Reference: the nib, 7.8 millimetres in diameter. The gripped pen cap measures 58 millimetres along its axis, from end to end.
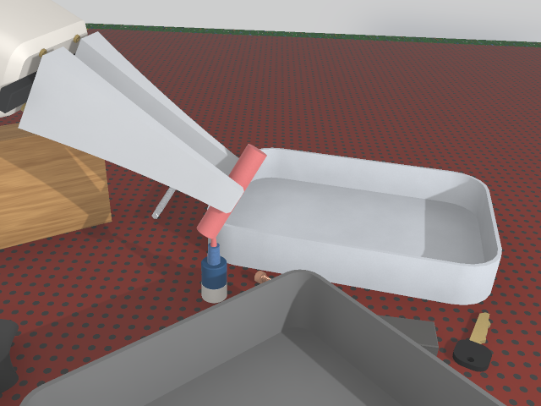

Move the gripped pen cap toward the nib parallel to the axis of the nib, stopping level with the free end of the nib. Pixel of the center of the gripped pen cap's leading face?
[205, 238]
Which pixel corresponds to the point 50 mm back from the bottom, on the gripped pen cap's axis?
[250, 161]
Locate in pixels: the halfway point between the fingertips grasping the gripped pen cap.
[242, 192]
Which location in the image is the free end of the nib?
[213, 234]
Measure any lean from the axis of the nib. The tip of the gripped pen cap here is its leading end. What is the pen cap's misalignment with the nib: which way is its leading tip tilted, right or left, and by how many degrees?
Left, 31 degrees
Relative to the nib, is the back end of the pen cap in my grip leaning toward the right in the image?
Yes
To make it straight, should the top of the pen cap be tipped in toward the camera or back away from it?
It should be tipped 12 degrees in toward the camera.
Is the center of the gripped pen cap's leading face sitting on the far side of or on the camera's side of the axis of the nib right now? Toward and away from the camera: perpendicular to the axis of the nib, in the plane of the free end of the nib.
camera's side
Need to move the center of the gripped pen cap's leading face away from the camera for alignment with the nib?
yes
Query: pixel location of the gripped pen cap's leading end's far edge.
[204, 229]
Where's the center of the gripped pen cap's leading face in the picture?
[205, 233]
